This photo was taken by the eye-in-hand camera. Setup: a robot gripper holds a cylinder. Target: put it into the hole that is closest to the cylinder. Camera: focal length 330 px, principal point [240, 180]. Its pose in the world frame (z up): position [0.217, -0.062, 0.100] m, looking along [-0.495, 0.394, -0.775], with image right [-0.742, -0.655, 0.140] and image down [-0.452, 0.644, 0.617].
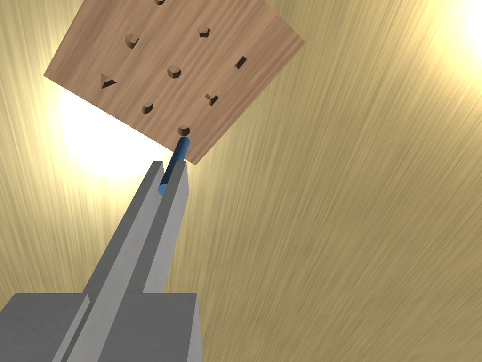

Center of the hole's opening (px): [183, 130]
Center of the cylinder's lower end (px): [184, 141]
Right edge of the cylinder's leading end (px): [189, 141]
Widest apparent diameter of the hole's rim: 13 px
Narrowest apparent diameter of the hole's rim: 11 px
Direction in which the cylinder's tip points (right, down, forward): [0.00, -0.49, 0.87]
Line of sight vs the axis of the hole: 30 deg
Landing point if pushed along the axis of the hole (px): [184, 138]

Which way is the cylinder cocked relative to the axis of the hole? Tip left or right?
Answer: Right

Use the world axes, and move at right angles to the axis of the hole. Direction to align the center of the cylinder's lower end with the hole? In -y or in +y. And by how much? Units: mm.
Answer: -y, 3 mm

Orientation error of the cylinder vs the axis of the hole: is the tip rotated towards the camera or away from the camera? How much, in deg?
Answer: Away, 9 deg

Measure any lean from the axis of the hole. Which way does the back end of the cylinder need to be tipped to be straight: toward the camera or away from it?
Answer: The back end needs to be tipped away from the camera.

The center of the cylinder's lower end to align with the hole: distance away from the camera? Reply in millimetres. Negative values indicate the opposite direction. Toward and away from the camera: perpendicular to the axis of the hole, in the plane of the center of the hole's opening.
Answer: -4

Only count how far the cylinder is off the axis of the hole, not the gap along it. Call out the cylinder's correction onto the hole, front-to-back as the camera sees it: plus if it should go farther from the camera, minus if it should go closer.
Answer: -4 mm

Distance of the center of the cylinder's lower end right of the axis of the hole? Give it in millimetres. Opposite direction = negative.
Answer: 0

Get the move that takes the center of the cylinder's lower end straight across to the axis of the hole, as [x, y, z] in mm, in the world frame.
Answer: [2.6, -3.1, 0.0]

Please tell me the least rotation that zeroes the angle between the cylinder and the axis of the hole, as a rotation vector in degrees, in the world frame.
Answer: [-2, -12, 0]

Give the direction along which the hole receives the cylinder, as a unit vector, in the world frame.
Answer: [0.00, 0.00, -1.00]
